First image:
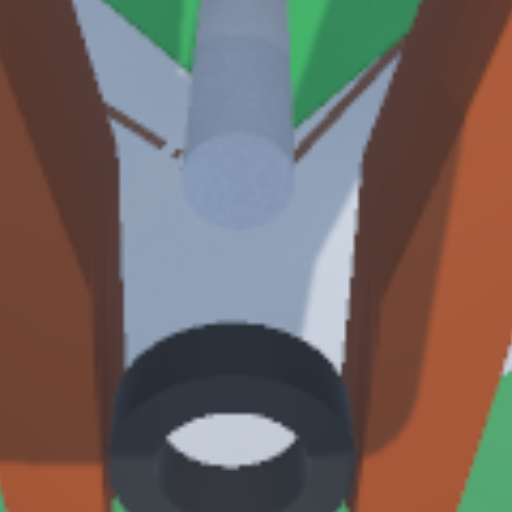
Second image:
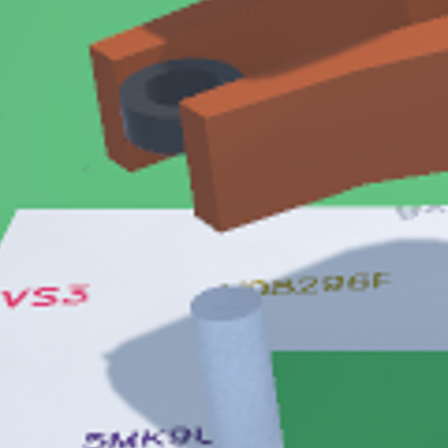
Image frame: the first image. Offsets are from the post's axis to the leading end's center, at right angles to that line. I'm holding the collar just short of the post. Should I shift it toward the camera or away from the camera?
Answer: I should shift it toward the camera.

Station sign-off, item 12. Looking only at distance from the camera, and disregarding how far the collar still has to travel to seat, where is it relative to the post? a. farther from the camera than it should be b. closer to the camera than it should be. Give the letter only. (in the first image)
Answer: a
